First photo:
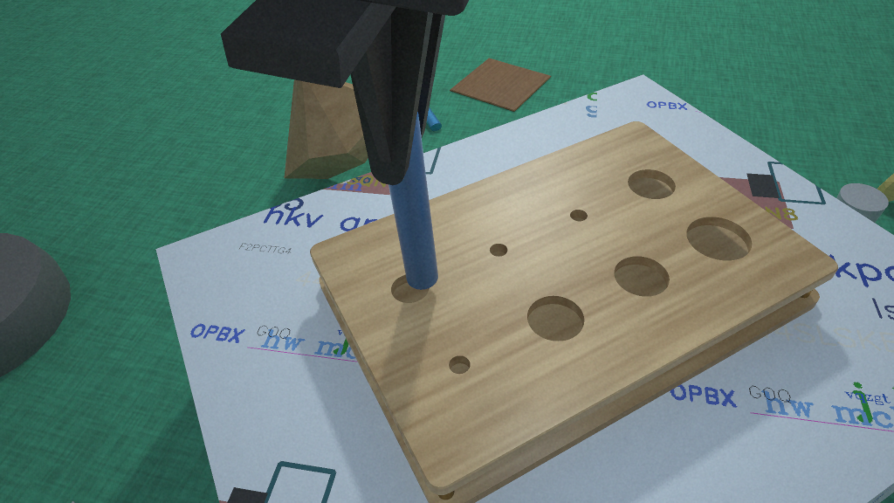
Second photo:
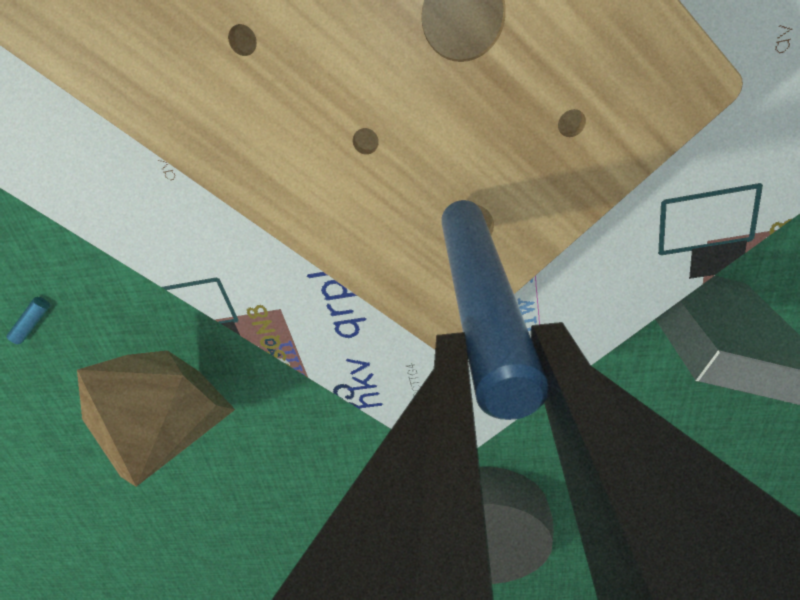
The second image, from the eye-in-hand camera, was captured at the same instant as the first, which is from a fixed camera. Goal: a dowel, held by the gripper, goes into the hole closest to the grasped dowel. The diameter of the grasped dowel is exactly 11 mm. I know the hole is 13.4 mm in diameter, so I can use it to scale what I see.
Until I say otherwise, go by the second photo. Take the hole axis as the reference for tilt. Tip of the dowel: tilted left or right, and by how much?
Left by 3°
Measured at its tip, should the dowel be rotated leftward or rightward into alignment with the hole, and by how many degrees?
Rightward, 3°
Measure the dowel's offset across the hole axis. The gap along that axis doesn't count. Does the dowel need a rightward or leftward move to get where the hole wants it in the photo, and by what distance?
Rightward, 1.8 mm
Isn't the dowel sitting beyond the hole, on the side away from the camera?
No
